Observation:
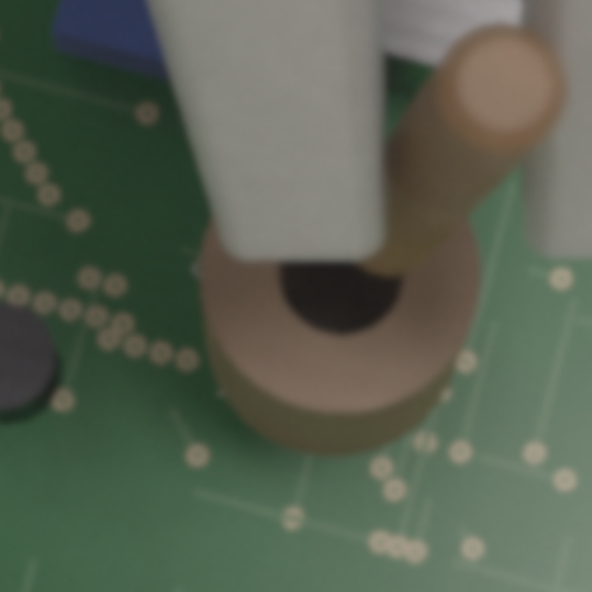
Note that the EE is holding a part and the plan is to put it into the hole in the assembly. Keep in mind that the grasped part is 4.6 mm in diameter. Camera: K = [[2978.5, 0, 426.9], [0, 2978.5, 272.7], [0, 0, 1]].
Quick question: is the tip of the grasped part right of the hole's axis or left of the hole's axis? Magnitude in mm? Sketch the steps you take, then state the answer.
Lower end at x=387, y=227, hole at x=341, y=273
Gap along the axis ≈ 5.4 mm
Pushed straight in, it lands at x=383, y=251
Its miss has a component of 42.0 px right
Scale that way ≈ 21.18 px/mm
Offset = 42.0 / 21.18 = 2.0 mm
=> 2.0 mm right
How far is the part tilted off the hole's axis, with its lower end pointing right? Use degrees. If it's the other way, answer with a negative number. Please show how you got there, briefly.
Lower end at x=387, y=227
30 mm back along its center line: x=491, y=100
If it were straight, that would be at x=421, y=46
The difference has a component of 70.7 px right
At about 28.02 px/mm, that's 70.7 / 28.02 = 2.5 mm
Its top leans asin(2.5 / 30) = 5° that way, so its lower end points left
=> -5
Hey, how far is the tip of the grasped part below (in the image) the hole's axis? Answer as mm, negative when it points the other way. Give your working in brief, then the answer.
Lower end at x=387, y=227, hole at x=341, y=273
Gap along the axis ≈ 5.4 mm
Pushed straight in, it lands at x=383, y=251
Its miss has a component of 22.2 px up in the image
Scale that way ≈ 20.74 px/mm
Offset = 22.2 / 20.74 = 1.1 mm
=> -1.1
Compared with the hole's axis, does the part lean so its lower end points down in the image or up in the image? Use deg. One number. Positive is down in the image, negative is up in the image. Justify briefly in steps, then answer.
Lower end at x=387, y=227
30 mm back along its center line: x=491, y=100
If it were straight, that would be at x=421, y=46
The difference has a component of 51.5 px down in the image
At about 27.13 px/mm, that's 51.5 / 27.13 = 1.9 mm
Its top leans asin(1.9 / 30) = 4° that way, so its lower end points up in the image
=> -4
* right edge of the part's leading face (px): x=423, y=228
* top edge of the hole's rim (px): x=341, y=211
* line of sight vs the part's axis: 11°
